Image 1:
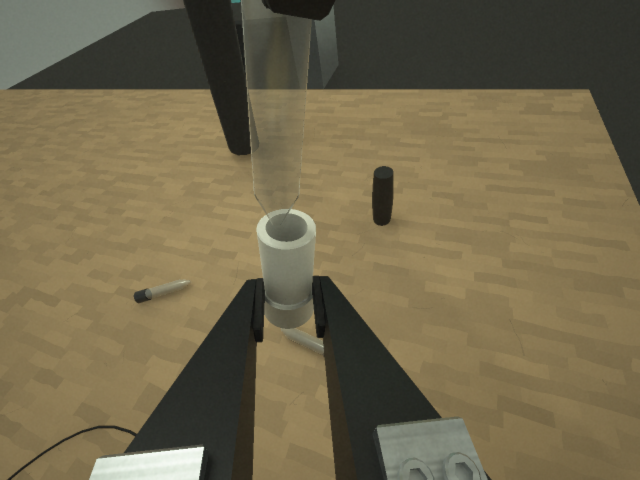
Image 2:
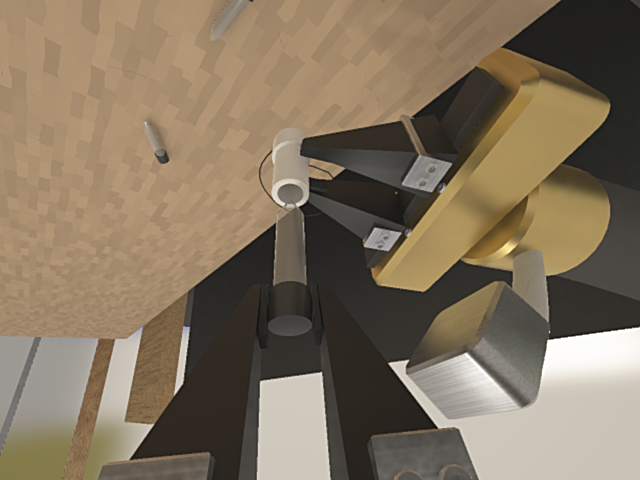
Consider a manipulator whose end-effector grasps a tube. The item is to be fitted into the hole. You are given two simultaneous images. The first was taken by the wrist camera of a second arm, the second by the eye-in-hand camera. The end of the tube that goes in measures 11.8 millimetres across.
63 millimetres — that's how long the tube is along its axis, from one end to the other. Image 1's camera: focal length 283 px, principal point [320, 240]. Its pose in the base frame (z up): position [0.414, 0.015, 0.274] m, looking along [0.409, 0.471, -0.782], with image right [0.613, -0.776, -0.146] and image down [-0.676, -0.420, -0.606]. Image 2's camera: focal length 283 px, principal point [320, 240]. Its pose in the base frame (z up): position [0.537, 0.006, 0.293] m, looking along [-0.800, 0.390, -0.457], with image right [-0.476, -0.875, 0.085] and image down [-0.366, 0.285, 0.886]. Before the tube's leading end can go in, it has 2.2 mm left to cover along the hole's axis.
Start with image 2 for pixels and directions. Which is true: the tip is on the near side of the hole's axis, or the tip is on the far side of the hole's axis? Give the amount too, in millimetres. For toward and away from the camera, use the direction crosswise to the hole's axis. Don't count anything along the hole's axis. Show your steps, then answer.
Image 2: tip at [290, 202], hole at [290, 194]
Image 1: tip at [276, 222], hole at [286, 226]
Let g be the gap along the axis, d the offset away from image 2's camera, and s the offset to the right in image 2
s ≈ 0.0 mm
In image 2 it looks 3.6 mm out along the axis: 0.64 g + 0.77 d = 3.6
In image 1 it looks 1.3 mm out along the axis: 0.73 g - 0.12 d - 0.67 s = 1.3
Solving: g = 2.2 mm, d = 2.8 mm
So: 2.8 mm to the far side

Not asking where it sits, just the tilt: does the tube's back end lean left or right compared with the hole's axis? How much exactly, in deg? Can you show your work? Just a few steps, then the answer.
Tip at [290, 202]
50 mm back along its center line: [290, 291]
If it were straight, that would be at [288, 295]
The difference has a component of 1.9 px right
At about 2.83 px/mm, that's 1.9 / 2.83 = 0.7 mm
Its back end leans asin(0.7 / 50) = 1° that way, so its tip points left
So: 1° right

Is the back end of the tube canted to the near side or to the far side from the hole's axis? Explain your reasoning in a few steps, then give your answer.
If it were straight, the tube would be seen about 41° from end-on
It's seen about 39° from end-on
Its back end leans 41 - 39 = 2° to the near side, so its tip points to the far side
So: Near side
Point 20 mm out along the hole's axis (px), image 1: [284, 167]
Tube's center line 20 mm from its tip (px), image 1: [276, 160]
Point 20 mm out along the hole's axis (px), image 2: [289, 224]
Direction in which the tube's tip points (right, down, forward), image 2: [-0.07, -0.72, 0.69]
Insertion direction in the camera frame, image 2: [-0.05, -0.75, 0.65]
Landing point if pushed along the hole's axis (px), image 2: [290, 198]
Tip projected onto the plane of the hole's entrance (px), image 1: [277, 228]

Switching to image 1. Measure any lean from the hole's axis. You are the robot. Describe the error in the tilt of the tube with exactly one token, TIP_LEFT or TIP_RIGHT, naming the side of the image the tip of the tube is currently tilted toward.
TIP_LEFT
